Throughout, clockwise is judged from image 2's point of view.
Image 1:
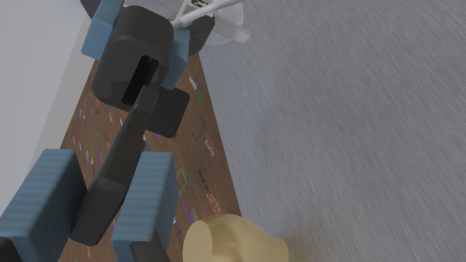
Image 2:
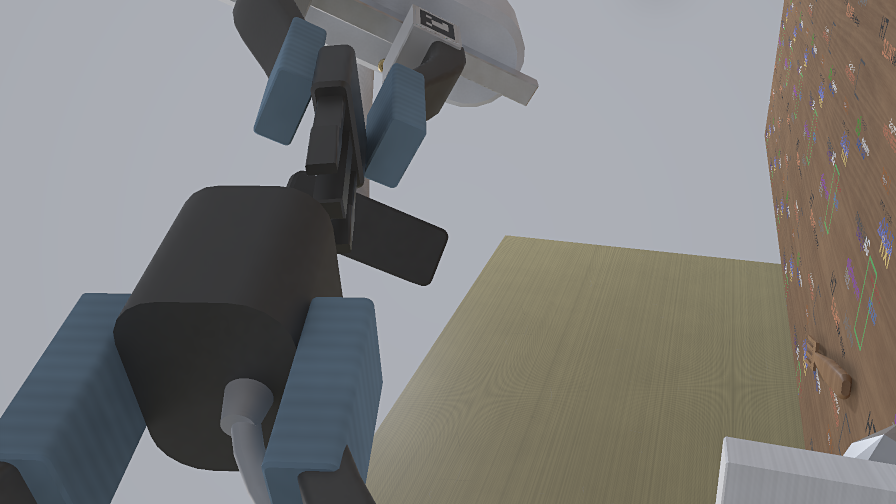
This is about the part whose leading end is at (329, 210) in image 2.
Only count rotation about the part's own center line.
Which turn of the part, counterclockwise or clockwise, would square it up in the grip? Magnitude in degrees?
31° clockwise
